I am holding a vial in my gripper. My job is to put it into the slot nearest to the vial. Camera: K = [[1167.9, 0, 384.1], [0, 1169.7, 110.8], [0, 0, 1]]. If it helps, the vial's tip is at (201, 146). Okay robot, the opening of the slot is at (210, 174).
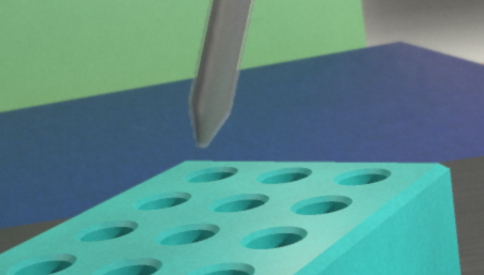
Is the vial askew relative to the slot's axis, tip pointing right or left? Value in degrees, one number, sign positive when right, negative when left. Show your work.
Tip at (201, 146)
20 mm back along its center line: (221, 52)
If it were straight, that would be at (186, 52)
The difference has a component of 34.0 px right
At about 4.92 px/mm, that's 34.0 / 4.92 = 6.9 mm
Its top leans asin(6.9 / 20) = 20° that way, so its tip points left
So: -20
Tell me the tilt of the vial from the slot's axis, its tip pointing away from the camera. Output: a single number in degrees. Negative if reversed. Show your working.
If it were straight, the vial would be seen about 77° from end-on
It's seen about 82° from end-on
Its top leans 82 - 77 = 5° farther from the camera, so its tip points closer to the camera
So: -5
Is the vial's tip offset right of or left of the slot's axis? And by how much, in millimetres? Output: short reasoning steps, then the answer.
Tip at (201, 146), slot at (210, 174)
Gap along the axis ≈ 6.4 mm
Pushed straight in, it lands at (205, 176)
Its miss has a component of 5.4 px left
Scale that way ≈ 4.83 px/mm
Offset = 5.4 / 4.83 = 1.1 mm
So: 1.1 mm left
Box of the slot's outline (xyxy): [187, 167, 233, 181]
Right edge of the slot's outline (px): (233, 170)
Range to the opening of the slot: 24.8 cm
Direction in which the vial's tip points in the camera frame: [-0.22, 0.97, 0.08]
